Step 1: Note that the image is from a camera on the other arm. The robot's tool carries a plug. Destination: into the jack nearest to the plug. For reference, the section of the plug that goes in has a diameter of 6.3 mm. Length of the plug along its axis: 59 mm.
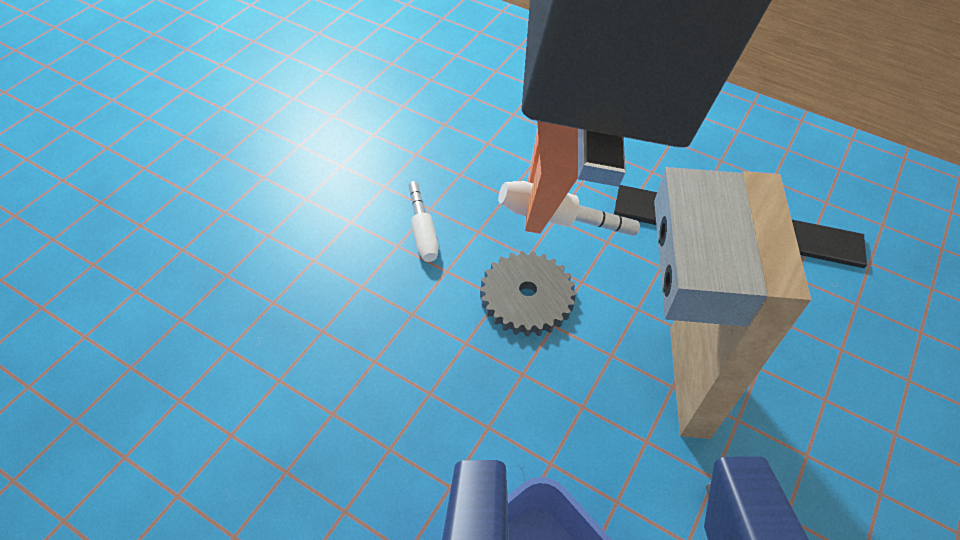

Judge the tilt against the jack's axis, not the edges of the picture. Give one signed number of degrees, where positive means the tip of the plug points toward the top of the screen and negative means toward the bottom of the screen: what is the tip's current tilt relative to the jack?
-9.2
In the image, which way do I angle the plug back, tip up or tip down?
Tip up
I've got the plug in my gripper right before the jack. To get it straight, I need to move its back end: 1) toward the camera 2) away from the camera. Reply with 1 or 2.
2
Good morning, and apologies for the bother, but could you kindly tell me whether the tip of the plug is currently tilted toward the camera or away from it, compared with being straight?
Away
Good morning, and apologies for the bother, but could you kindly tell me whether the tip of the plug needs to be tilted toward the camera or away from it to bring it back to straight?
Toward
